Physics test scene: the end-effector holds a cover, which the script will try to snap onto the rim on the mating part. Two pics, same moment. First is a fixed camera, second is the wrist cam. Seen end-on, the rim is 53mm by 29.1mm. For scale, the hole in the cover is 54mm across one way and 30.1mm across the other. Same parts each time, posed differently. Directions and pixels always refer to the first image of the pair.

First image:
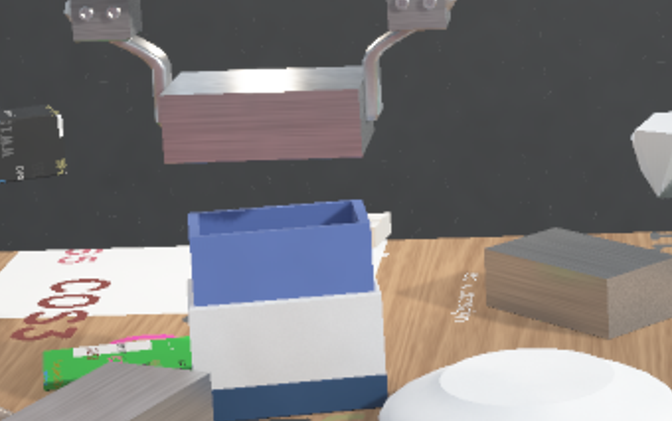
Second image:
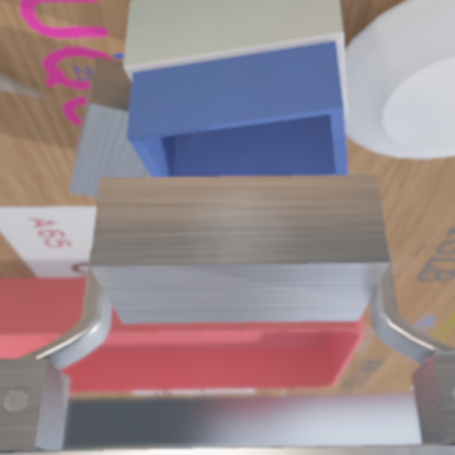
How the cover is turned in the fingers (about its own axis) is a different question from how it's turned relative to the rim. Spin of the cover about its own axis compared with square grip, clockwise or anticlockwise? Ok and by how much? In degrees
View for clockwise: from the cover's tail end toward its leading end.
0 degrees
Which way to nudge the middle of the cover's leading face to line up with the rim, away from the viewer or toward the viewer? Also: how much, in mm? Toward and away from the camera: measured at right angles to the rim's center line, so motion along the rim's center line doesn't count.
toward, 5.6 mm
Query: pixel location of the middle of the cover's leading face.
(271, 147)
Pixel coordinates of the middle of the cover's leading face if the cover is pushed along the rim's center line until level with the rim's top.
(276, 213)
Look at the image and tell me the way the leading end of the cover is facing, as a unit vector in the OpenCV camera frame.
[0.04, 0.98, 0.21]
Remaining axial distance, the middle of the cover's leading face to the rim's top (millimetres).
20.4 mm

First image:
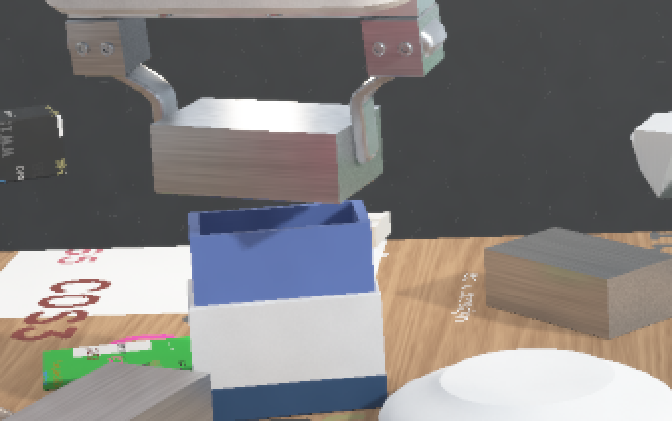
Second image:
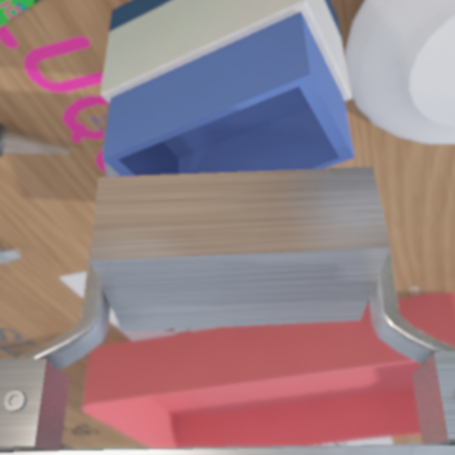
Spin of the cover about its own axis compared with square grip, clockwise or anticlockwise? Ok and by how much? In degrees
0 degrees
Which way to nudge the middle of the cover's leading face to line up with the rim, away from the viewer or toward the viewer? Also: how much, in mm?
away, 6.6 mm
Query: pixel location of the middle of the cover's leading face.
(270, 183)
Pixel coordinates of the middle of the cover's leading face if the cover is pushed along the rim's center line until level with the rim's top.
(273, 224)
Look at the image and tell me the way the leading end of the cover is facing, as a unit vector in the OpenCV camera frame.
[0.03, 0.97, 0.24]
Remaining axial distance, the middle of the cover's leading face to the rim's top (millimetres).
12.5 mm
